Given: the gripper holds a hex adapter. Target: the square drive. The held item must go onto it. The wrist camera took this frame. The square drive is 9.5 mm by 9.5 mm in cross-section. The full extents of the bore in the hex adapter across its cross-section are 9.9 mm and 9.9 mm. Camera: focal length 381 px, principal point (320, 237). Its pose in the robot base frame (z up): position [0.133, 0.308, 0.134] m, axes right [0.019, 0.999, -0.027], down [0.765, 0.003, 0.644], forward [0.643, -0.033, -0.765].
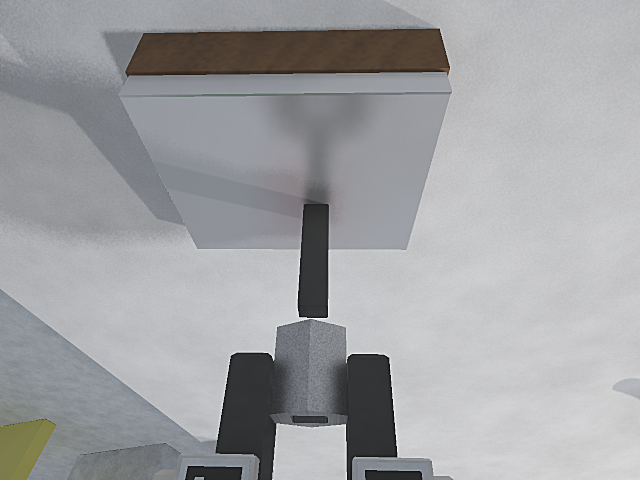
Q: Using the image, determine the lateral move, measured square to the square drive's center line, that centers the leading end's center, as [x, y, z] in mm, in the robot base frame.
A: [0.0, 0.0, 0.0]
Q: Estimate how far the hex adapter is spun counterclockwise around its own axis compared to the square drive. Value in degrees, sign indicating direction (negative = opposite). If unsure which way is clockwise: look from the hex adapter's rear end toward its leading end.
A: 0.0
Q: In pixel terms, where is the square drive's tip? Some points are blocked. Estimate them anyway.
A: (313, 311)
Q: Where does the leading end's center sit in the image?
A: (312, 333)
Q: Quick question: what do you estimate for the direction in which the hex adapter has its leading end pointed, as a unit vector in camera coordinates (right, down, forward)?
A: [0.02, -0.81, 0.58]
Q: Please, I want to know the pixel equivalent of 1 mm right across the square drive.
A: 3.1
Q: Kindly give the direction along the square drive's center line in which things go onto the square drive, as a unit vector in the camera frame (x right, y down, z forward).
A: [0.02, -0.81, 0.58]
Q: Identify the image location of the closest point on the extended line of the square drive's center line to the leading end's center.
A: (312, 333)
